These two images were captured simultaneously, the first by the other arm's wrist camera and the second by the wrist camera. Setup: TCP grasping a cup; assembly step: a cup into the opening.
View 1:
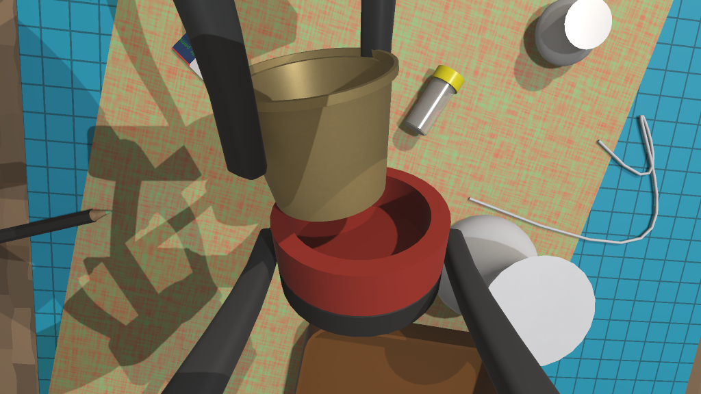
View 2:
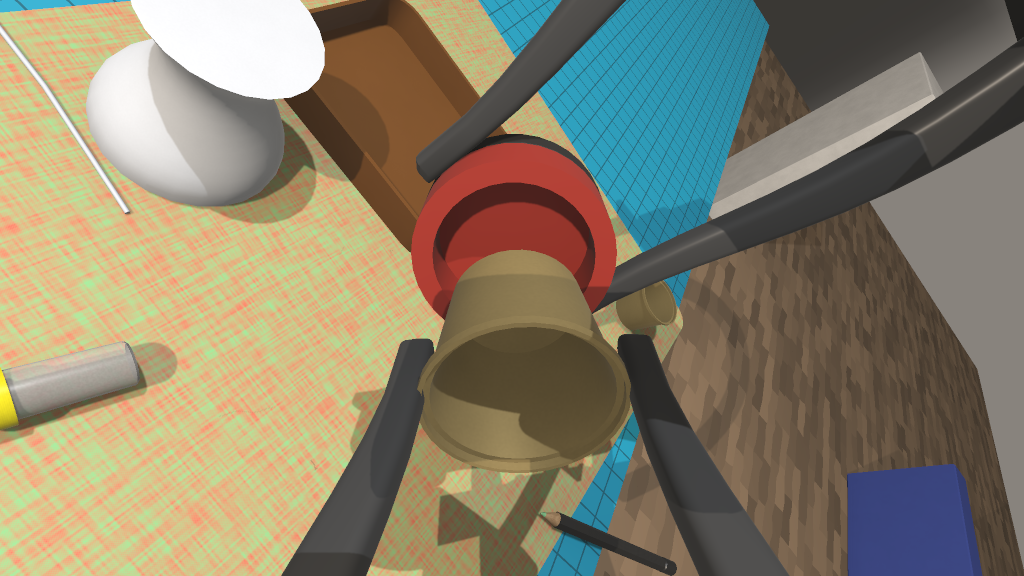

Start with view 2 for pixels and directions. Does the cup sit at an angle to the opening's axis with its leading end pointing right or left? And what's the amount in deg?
left, 3°
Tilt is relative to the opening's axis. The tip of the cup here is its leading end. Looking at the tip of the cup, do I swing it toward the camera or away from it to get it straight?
Away
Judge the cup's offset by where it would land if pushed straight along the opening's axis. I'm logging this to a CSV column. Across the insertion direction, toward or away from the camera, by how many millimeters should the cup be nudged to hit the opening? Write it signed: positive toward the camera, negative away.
10.5
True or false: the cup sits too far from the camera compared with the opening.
True
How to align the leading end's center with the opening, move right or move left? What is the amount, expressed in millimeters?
left, 0.7 mm
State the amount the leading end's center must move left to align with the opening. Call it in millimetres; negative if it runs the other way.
0.7
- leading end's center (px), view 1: (330, 187)
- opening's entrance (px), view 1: (359, 209)
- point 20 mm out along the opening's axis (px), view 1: (359, 146)
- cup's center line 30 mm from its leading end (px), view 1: (311, 85)
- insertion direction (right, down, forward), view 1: [0.02, 0.81, 0.59]
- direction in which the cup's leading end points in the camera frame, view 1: [0.12, 0.82, 0.56]
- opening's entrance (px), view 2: (513, 261)
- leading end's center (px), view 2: (516, 305)
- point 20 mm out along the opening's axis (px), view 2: (513, 303)
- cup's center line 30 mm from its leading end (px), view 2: (523, 393)
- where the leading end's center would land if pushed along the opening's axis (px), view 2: (516, 297)
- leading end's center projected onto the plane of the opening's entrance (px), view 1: (330, 197)
